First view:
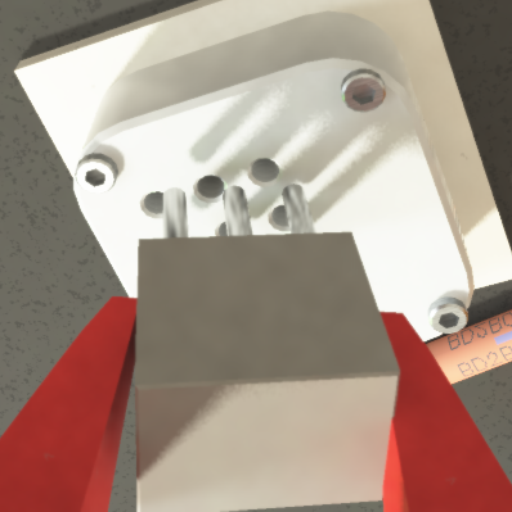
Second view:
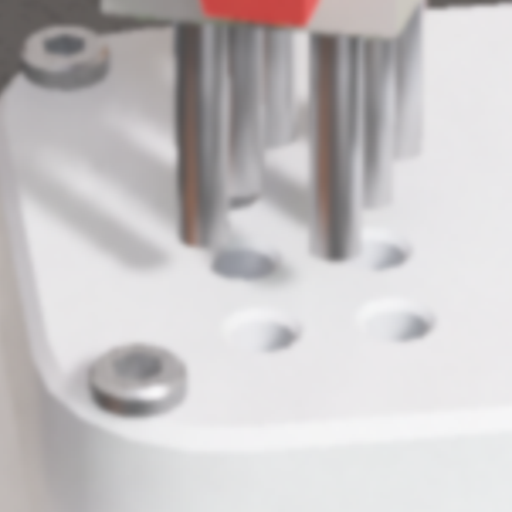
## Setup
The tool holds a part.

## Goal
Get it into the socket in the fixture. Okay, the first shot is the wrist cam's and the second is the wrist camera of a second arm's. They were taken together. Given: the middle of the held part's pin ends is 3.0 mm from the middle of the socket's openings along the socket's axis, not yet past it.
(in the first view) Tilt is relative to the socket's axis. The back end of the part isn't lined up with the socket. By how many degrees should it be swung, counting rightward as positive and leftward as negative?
-8°
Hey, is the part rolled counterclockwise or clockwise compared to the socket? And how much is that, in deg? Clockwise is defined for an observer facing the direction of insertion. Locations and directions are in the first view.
clockwise, 23 deg
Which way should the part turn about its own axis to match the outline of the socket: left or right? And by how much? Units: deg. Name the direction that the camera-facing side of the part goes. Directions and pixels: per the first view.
left, 23 deg
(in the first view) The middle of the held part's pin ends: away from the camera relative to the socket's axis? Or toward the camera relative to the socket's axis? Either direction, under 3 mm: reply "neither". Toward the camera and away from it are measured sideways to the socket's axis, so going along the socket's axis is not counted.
neither
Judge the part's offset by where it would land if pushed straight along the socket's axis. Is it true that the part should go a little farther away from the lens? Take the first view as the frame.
Yes
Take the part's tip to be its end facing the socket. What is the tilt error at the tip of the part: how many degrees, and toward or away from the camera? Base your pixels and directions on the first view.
3° away from the camera
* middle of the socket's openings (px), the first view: (221, 211)
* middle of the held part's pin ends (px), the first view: (233, 220)
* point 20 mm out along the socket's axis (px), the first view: (210, 313)
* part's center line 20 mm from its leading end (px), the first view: (248, 321)
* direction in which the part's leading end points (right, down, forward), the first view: [-0.11, -0.38, 0.92]
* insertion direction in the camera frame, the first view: [0.03, -0.42, 0.91]
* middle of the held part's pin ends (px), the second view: (302, 193)
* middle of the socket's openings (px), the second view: (308, 254)
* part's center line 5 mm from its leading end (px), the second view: (302, 115)
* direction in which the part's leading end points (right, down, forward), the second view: [0.00, 0.85, 0.52]
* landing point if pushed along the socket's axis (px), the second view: (302, 237)
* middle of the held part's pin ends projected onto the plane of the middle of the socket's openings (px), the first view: (234, 207)
